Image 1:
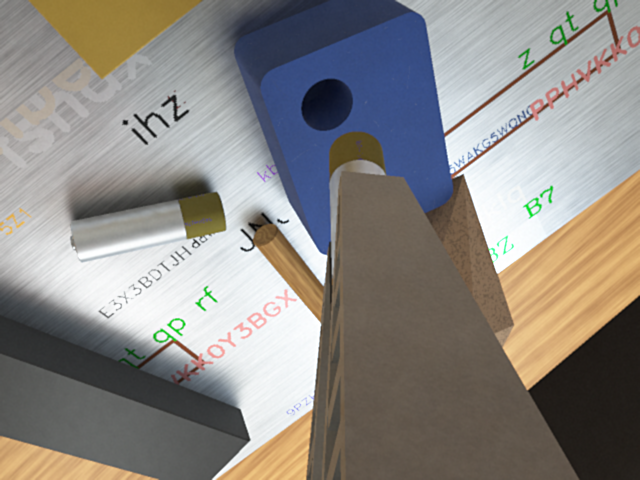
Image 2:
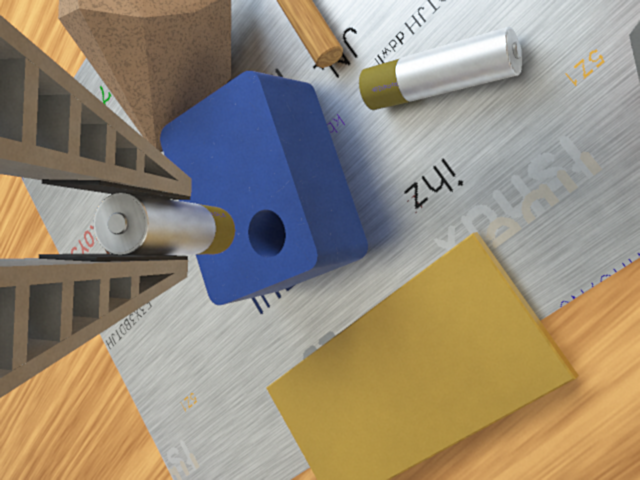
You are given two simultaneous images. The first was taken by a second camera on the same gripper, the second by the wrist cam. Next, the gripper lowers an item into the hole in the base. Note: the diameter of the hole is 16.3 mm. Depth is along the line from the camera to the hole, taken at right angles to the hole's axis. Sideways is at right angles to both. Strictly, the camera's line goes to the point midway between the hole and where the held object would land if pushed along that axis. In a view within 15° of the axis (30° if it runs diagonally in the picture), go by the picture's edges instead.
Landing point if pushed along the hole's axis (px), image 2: (270, 224)
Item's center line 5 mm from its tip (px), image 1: (356, 164)

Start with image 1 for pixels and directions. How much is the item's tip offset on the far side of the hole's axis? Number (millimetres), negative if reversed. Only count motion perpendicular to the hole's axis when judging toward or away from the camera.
1.0

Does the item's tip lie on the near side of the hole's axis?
No
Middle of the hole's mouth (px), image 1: (327, 105)
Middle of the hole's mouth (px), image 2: (266, 233)
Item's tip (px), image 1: (355, 154)
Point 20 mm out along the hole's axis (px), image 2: (226, 238)
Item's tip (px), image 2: (213, 230)

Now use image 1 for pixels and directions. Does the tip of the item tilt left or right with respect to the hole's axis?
Right

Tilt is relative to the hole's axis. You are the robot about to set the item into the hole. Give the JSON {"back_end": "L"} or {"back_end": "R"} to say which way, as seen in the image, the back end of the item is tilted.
{"back_end": "L"}
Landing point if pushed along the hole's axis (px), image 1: (321, 115)
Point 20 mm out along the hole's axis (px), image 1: (352, 132)

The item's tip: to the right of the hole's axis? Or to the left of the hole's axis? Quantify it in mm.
3.2 mm left

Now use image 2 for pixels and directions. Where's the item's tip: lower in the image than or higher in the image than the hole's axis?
Higher

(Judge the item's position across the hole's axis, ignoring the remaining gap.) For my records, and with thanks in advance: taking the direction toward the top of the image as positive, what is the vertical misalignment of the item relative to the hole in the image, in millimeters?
+2.8 mm
